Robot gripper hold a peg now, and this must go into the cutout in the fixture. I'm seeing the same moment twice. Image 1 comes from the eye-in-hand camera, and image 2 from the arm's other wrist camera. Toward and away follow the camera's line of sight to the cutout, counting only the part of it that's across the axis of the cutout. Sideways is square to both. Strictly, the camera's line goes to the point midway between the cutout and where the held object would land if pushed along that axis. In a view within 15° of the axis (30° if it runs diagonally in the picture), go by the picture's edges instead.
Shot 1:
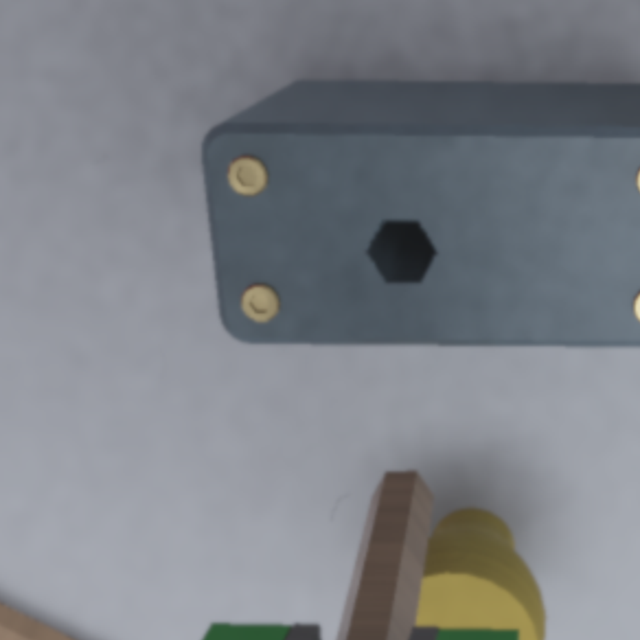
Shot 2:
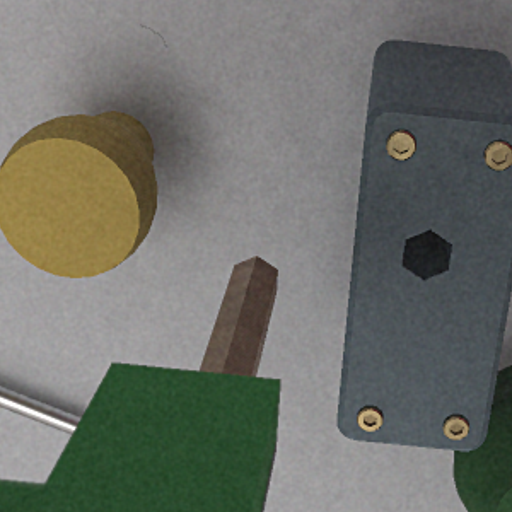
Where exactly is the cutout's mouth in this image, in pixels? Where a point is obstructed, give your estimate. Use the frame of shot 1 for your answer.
(401, 251)
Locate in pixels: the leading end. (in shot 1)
(402, 496)
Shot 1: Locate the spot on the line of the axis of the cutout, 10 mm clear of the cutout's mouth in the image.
(391, 271)
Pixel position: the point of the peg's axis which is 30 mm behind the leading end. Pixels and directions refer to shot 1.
(380, 611)
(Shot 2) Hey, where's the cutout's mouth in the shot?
(427, 255)
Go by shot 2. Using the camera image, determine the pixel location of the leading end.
(255, 278)
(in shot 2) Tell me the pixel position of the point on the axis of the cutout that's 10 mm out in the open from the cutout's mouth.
(428, 280)
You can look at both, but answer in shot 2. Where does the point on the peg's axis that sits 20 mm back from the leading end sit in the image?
(236, 345)
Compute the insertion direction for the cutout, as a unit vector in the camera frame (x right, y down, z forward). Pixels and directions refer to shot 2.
[0.03, -0.49, 0.87]
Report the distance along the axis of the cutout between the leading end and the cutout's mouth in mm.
14.7 mm
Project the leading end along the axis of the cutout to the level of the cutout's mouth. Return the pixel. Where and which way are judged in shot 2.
(267, 242)
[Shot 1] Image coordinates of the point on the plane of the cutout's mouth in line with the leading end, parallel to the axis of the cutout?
(416, 452)
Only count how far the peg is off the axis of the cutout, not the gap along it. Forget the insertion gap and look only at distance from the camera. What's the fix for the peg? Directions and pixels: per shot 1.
Move it toward the camera.
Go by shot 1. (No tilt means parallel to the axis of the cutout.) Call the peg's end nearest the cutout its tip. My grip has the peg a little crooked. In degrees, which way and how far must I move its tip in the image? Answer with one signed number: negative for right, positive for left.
-2°
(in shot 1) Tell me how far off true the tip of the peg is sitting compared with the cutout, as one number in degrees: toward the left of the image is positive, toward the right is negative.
2°
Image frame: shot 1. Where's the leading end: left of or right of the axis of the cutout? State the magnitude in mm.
right, 10.3 mm
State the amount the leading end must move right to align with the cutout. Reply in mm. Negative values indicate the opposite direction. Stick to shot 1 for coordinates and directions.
-10.3
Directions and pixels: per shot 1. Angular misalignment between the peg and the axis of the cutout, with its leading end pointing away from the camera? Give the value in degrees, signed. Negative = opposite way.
1
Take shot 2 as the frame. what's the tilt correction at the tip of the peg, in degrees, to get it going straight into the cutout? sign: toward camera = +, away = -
-2°
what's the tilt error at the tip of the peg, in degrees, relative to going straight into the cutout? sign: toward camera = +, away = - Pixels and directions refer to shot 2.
+2°
